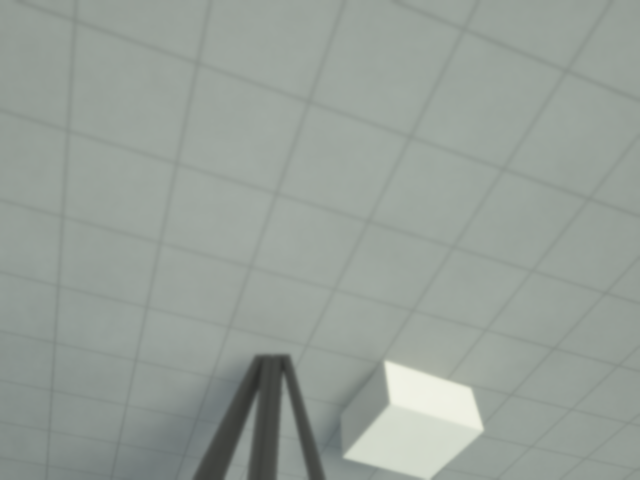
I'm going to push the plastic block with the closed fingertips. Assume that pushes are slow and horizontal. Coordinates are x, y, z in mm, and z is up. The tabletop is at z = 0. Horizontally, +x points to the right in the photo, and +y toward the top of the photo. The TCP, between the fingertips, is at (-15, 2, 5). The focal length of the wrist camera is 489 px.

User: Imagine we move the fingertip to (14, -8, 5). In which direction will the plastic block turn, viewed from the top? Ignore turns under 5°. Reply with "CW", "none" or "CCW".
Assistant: CW

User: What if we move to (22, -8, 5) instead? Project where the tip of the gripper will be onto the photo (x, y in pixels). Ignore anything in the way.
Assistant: (454, 395)

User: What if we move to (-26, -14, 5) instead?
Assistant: (227, 415)
